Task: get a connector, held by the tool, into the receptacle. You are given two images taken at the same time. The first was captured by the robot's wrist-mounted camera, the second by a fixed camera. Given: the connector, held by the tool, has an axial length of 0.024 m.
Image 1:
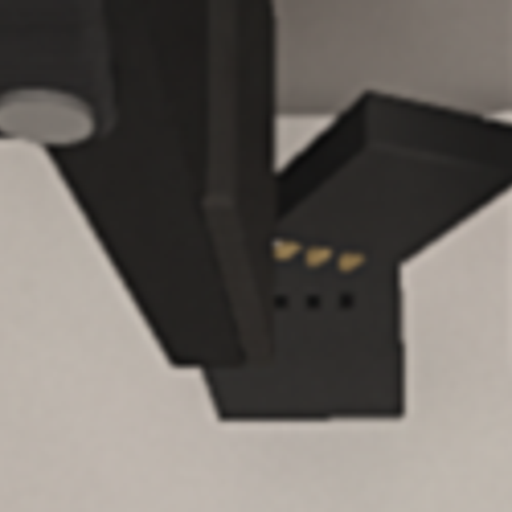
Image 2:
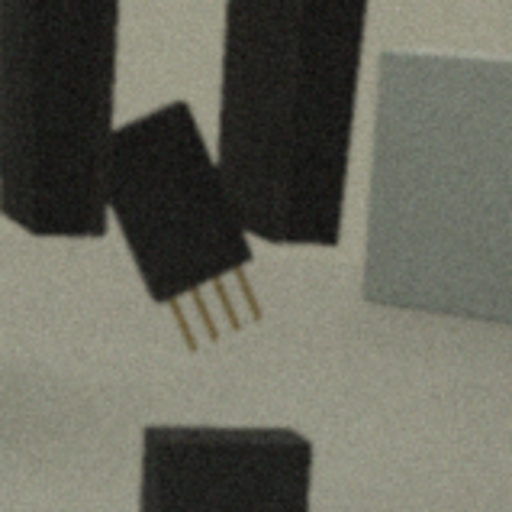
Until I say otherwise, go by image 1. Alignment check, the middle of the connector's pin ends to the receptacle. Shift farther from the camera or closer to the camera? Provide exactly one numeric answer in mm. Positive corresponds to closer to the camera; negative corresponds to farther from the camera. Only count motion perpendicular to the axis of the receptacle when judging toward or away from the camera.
-0.6
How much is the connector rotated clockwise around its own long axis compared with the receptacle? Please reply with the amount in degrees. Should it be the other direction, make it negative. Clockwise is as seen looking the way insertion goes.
1
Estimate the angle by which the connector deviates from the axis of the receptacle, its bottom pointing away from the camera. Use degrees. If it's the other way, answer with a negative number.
6
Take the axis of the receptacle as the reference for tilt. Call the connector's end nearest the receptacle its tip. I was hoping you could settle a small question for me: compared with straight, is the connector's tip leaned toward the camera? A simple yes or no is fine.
No
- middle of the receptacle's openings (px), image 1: [296, 300]
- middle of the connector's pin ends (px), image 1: [296, 256]
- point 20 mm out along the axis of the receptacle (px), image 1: [277, 198]
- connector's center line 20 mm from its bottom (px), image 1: [418, 158]
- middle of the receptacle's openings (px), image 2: [227, 434]
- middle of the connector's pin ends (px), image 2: [226, 334]
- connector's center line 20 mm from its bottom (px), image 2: [151, 160]
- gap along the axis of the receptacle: 10.5 mm
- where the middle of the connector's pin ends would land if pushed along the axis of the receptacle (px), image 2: [220, 433]
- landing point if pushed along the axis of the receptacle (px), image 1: [305, 305]
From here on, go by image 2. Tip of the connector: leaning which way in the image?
Right
